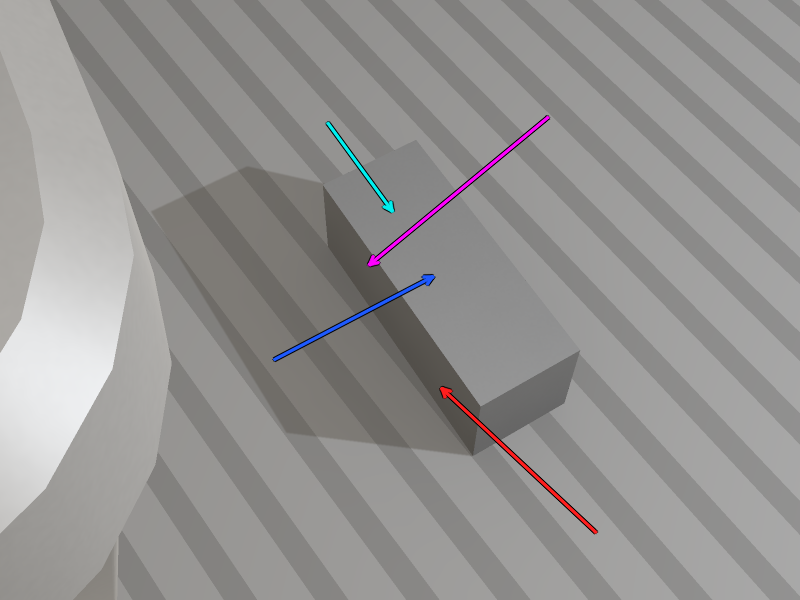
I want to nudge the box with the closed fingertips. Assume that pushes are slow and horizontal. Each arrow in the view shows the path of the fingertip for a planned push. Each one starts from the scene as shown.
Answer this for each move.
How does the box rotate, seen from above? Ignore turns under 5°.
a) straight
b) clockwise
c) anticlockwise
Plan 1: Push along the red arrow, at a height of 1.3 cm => b
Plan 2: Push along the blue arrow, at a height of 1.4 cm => b
